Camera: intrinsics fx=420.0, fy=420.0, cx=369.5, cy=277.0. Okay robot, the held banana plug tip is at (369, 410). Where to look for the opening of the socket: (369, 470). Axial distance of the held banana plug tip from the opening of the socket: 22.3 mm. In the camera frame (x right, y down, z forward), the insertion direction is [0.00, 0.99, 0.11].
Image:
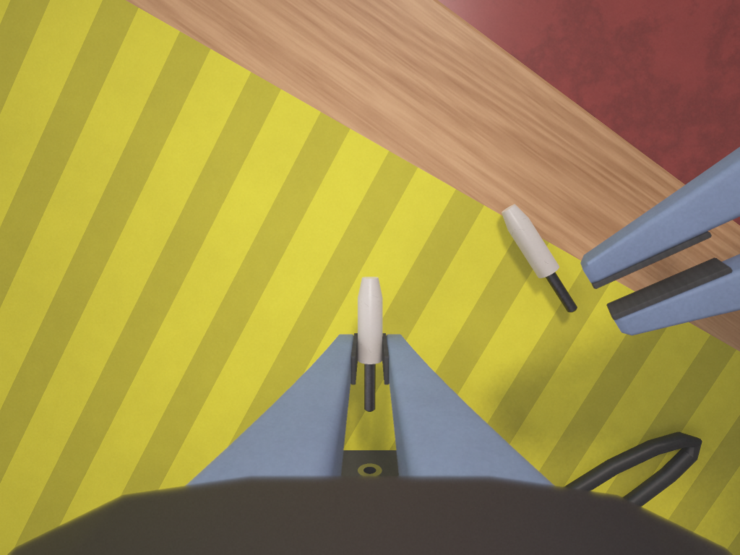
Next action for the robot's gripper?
It's lined up and straight, so slide it straight in.
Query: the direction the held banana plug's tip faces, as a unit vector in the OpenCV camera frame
[0.00, 0.99, 0.11]
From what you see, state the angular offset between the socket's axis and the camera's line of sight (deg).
58.8°
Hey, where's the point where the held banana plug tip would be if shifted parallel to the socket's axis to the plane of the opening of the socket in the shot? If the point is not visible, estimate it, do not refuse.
(369, 470)
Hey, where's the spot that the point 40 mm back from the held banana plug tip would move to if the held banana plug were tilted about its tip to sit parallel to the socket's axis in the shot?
(369, 297)
